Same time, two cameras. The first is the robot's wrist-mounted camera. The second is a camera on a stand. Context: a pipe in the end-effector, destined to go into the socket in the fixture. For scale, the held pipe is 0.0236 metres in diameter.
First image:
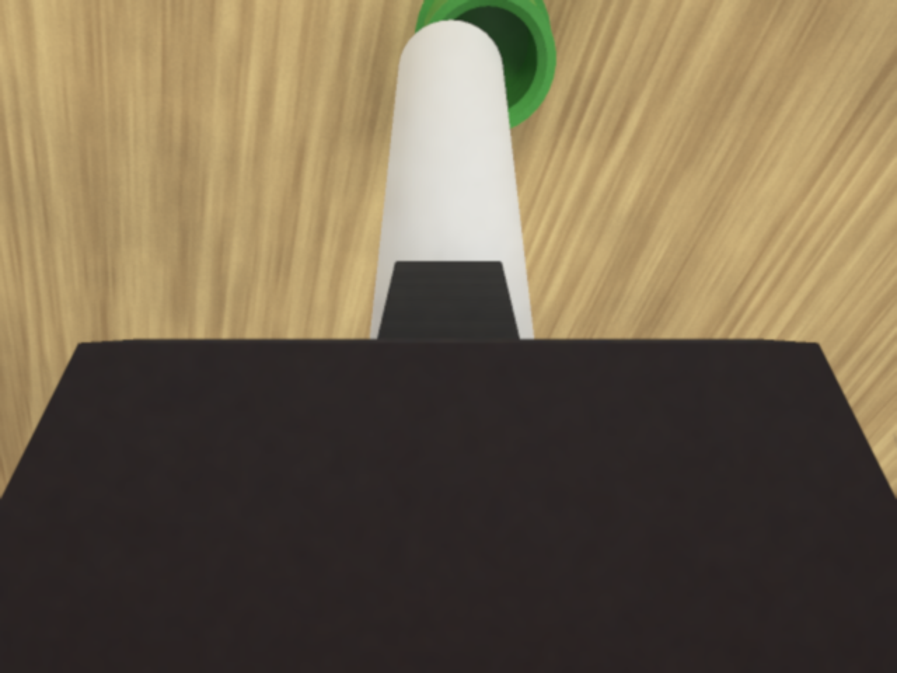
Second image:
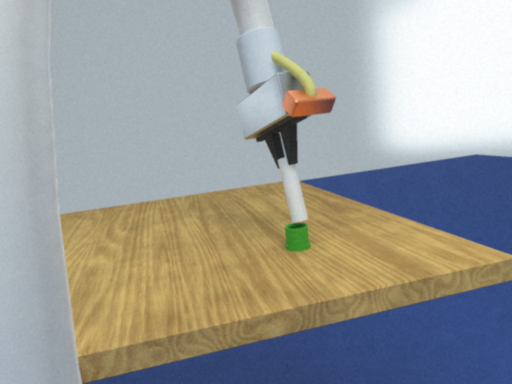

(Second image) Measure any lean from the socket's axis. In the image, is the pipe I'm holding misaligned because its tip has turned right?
Yes
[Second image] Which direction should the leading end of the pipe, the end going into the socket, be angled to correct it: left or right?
left
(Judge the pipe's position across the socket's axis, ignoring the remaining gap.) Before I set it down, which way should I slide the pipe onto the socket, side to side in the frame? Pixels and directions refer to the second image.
Left
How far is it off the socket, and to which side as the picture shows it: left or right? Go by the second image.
6.5 mm to the right
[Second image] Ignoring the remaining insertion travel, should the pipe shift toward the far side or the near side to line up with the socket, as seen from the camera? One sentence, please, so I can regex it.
It should shift toward the near side.
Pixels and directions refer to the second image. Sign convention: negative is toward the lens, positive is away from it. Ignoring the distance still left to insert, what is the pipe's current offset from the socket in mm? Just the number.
5.4
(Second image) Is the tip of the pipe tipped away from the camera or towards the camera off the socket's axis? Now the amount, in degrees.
11° towards
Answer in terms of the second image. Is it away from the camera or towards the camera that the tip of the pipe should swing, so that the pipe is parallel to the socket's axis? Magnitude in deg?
11° away
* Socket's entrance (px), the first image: (486, 65)
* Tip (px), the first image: (450, 73)
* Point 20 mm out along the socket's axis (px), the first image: (491, 87)
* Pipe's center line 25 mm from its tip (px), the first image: (450, 134)
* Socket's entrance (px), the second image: (296, 225)
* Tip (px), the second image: (300, 220)
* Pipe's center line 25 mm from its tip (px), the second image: (296, 203)
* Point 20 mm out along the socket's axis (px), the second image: (294, 212)
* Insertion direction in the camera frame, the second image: [0.11, 0.98, 0.18]
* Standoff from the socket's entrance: 5.3 mm
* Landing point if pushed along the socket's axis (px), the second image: (300, 224)
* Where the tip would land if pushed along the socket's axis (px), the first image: (450, 68)
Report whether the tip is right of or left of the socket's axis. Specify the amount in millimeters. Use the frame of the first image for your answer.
8.5 mm left
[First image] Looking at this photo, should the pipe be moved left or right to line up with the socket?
It should be moved right.
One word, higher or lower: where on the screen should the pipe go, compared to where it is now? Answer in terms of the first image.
higher
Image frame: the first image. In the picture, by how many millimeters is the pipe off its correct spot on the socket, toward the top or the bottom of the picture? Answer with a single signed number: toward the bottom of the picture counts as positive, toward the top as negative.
+0.8 mm
